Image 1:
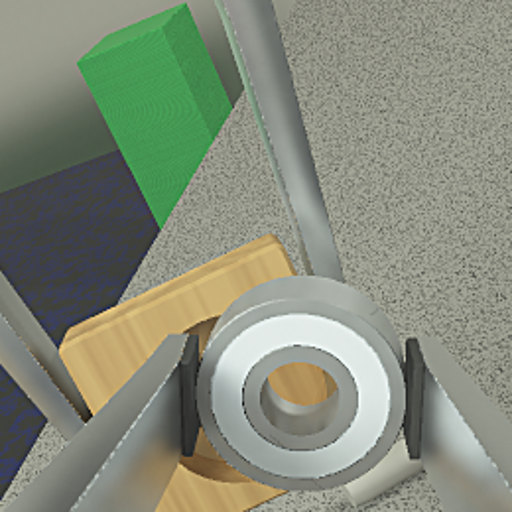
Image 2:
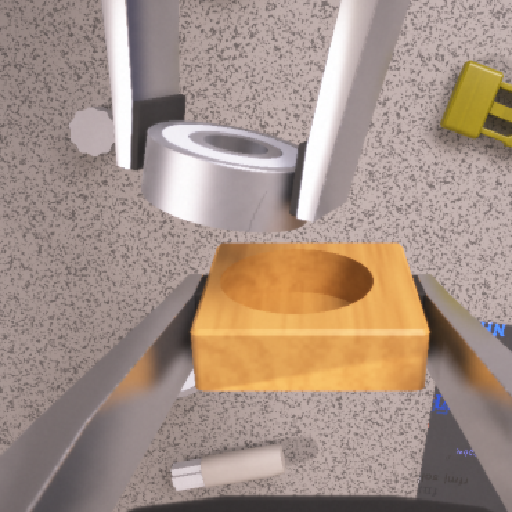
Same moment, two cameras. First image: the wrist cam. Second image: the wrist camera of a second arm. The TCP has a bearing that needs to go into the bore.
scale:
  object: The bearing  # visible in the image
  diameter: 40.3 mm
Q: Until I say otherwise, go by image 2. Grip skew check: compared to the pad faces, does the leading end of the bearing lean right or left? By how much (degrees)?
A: left, 3°
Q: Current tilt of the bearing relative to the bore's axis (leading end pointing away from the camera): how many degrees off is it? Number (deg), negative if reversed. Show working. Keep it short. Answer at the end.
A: If it were straight, the bearing would be seen about 72° from end-on
It's seen about 73° from end-on
Its tail end leans 73 - 72 = 1° away from the camera, so its leading end points towards the camera
Final answer: -1
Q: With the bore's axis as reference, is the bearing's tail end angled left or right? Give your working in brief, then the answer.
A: Leading end at [226, 201]
10 mm back along its center line: [233, 160]
If it were straight, that would be at [224, 160]
The difference has a component of 8.9 px right
At about 4.28 px/mm, that's 8.9 / 4.28 = 2.1 mm
Its tail end leans asin(2.1 / 10) = 12° that way, so its leading end points left
Final answer: right
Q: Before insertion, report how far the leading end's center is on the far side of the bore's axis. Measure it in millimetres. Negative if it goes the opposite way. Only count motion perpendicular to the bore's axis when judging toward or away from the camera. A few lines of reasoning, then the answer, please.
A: Image 2: leading end at [226, 201], bore at [296, 278]
Image 1: leading end at [304, 370], bore at [238, 400]
Let g be the gap along the axis, d the offset away from image 2's camera, and s the offset to the right in image 2
s ≈ -17.1 mm
In image 2 it looks 18.8 mm out along the axis: 0.91 g + 0.42 d + 0.02 s = 18.8
In image 1 it looks -3.4 mm out along the axis: 0.31 g + 0.9 d + 0.32 s = -3.4
Solving: g = 23.7 mm, d = -5.9 mm
Final answer: -5.9
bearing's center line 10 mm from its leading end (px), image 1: [301, 391]
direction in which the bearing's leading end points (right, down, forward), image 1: [0.07, -0.39, 0.92]
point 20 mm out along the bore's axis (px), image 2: [296, 206]
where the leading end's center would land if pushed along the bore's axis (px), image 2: [231, 290]
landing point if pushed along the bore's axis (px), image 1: [291, 341]
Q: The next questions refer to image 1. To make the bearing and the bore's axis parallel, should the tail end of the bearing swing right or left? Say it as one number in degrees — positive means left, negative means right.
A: -11
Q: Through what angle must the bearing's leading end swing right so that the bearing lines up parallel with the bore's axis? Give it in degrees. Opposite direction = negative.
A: -11
